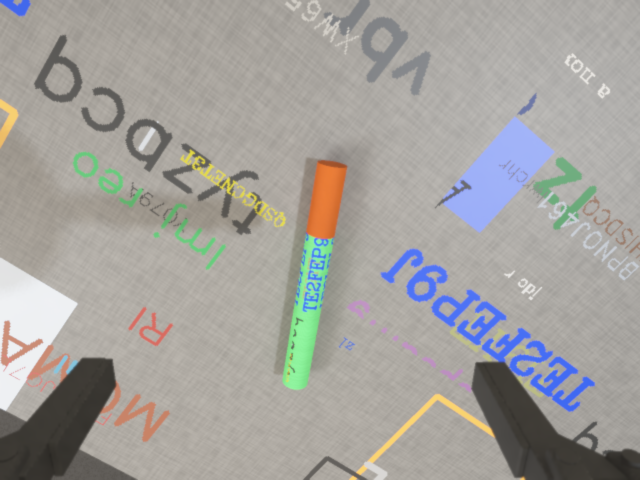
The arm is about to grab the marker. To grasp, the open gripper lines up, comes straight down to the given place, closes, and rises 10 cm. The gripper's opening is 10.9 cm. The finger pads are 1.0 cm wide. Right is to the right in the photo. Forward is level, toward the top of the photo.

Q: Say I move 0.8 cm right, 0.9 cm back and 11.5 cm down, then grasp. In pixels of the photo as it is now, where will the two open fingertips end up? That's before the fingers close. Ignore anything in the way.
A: (214, 255) and (419, 258)

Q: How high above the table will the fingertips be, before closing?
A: 2.6 cm

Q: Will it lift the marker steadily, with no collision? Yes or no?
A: No
